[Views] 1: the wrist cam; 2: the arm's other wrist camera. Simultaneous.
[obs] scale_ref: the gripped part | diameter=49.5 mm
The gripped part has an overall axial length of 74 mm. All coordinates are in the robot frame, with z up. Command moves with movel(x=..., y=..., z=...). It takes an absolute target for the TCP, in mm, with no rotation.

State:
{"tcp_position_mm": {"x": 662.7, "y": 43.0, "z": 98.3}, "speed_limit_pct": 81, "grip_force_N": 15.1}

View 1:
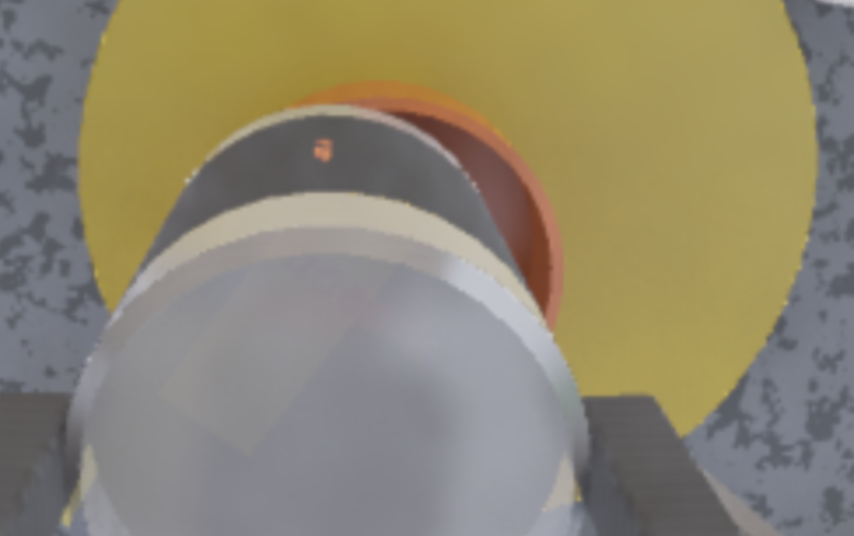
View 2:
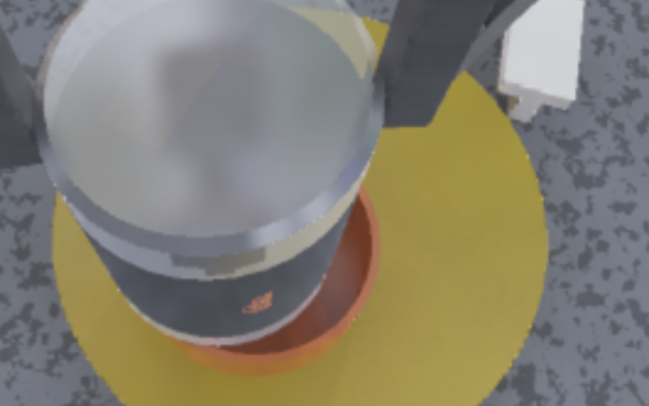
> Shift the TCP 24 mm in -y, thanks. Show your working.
Now at {"x": 662.7, "y": 43.0, "z": 98.3}
Move by {"x": 0.0, "y": -24.0, "z": 0.0}
x: 662.7 + 0.0 = 662.7
y: 43.0 - 24.0 = 19.0
z: 98.3 + 0.0 = 98.3
Answer: movel(x=662.7, y=19.0, z=98.3)
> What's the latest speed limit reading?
81%
